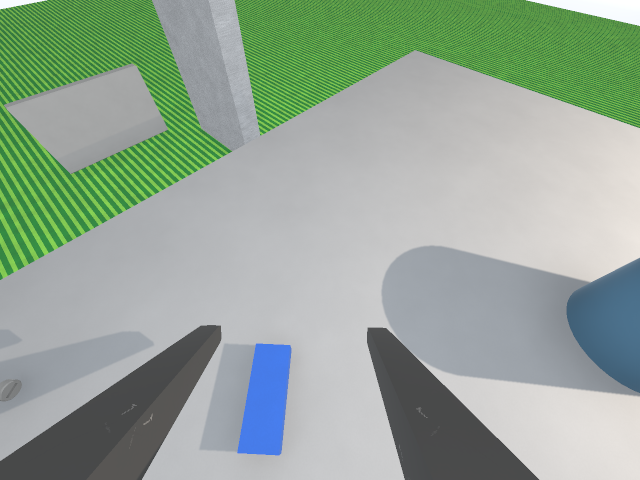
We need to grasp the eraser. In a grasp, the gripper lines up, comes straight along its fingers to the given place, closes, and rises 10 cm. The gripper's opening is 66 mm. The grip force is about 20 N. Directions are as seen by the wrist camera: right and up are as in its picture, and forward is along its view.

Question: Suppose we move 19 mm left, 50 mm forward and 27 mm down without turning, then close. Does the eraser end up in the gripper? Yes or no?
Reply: Yes

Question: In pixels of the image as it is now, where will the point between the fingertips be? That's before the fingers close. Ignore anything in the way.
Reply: [272, 348]

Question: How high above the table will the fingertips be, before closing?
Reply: 10 mm

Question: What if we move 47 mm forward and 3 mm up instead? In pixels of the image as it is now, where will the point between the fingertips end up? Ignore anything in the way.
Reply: [301, 302]

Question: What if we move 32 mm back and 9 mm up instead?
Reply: [285, 340]

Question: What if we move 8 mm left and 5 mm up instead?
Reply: [277, 322]

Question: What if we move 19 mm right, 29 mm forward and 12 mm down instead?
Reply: [332, 335]

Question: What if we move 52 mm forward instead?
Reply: [302, 304]

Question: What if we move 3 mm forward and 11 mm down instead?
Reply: [295, 353]

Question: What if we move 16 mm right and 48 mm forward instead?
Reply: [326, 306]

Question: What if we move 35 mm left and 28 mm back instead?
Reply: [186, 361]
